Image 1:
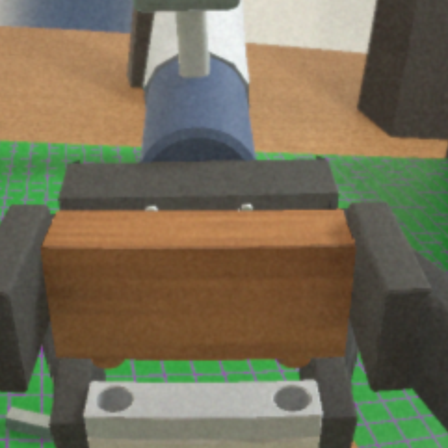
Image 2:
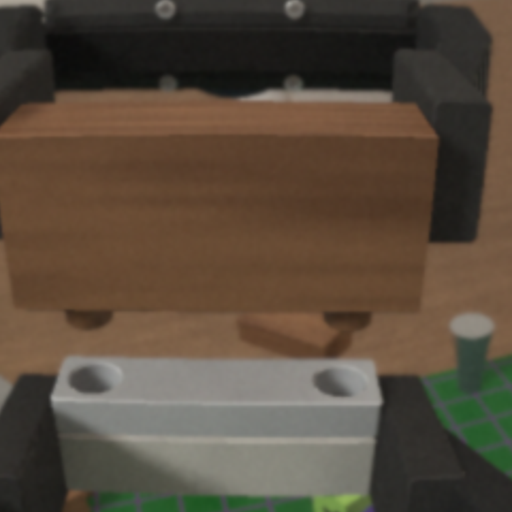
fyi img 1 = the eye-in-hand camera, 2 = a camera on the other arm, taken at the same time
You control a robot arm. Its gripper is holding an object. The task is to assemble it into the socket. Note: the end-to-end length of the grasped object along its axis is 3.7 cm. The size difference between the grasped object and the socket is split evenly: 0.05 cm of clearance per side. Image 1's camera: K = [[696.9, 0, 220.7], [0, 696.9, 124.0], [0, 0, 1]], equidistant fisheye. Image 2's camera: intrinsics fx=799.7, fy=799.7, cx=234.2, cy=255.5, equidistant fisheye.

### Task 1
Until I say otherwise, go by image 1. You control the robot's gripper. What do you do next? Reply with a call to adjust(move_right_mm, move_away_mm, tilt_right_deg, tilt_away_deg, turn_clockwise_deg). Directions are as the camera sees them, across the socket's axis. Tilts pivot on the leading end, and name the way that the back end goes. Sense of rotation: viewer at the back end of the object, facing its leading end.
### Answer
adjust(0.3, -0.3, 0, 0, 0)
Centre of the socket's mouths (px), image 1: [202, 399]
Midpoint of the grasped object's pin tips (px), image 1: [200, 360]
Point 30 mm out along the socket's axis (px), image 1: [200, 304]
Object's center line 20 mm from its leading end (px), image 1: [199, 293]
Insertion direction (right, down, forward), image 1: [0.00, 0.94, 0.34]
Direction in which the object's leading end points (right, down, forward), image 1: [0.00, 0.94, 0.33]
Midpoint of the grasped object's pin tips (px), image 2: [217, 321]
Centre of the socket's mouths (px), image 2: [216, 379]
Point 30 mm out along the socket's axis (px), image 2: [214, 231]
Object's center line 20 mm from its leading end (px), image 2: [215, 216]
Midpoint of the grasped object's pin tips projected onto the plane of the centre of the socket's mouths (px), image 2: [218, 380]
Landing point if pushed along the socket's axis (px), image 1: [201, 399]
